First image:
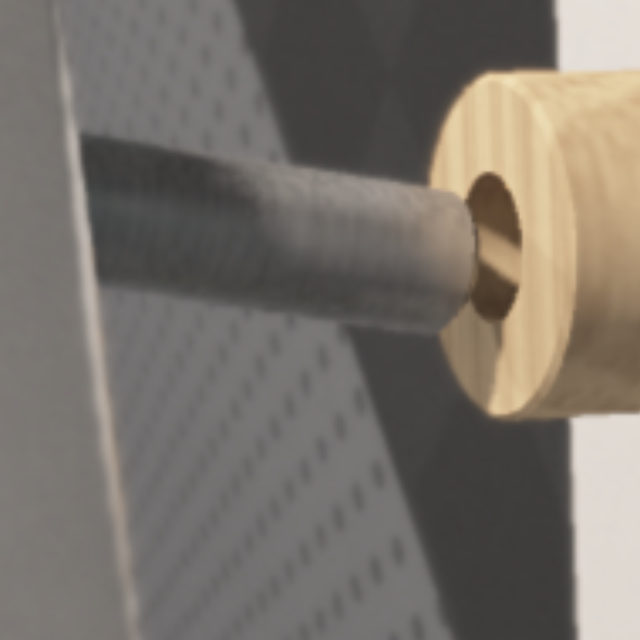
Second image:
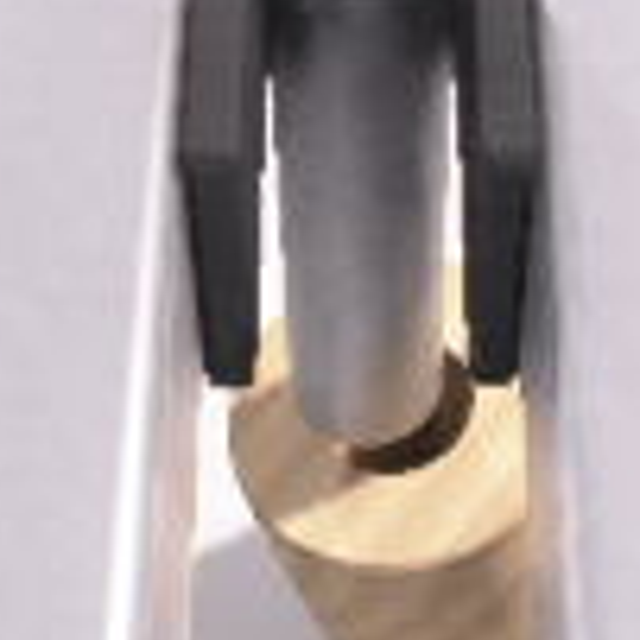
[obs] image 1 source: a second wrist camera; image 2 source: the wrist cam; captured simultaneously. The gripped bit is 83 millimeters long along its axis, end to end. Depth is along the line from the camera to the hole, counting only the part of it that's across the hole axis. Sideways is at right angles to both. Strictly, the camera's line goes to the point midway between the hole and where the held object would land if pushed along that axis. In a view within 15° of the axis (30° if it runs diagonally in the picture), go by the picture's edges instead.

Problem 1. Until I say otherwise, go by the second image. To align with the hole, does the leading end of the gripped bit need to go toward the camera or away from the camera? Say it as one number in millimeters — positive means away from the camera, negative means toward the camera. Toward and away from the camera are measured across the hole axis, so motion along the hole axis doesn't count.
-1
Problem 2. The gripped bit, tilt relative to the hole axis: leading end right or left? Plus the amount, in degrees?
Left, 12 deg
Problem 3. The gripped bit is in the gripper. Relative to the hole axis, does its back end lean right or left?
Right
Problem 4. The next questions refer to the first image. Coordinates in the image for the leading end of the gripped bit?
(449, 264)
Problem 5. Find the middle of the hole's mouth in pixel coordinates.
(489, 247)
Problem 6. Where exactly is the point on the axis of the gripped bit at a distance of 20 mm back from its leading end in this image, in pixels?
(137, 218)
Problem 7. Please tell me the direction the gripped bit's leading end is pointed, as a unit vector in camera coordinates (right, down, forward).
[0.96, 0.13, 0.23]
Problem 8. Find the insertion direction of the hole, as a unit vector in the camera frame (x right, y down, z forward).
[0.99, -0.05, 0.12]
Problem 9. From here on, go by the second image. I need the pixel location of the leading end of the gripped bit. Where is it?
(365, 388)
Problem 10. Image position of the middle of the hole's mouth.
(397, 403)
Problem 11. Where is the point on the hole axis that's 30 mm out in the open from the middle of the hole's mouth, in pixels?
(275, 108)
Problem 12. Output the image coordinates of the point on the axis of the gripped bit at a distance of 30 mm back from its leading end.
(361, 45)
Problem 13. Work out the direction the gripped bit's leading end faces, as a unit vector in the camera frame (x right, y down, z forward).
[-0.05, 0.65, 0.76]
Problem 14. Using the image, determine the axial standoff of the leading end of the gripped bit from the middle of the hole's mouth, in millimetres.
2 mm
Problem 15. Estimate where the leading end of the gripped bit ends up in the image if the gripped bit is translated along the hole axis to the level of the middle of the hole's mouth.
(372, 405)
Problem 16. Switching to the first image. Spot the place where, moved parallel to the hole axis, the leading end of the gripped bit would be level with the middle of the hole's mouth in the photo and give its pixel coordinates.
(482, 263)
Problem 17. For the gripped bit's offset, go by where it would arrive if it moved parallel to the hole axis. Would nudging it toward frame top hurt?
No
